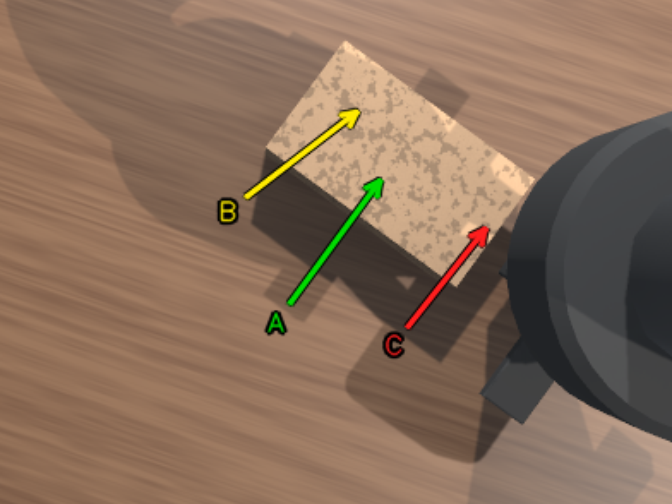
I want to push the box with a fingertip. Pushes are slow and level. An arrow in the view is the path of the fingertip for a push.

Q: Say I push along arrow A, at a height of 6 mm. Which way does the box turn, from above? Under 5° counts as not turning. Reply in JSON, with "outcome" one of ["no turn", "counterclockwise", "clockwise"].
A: {"outcome": "no turn"}
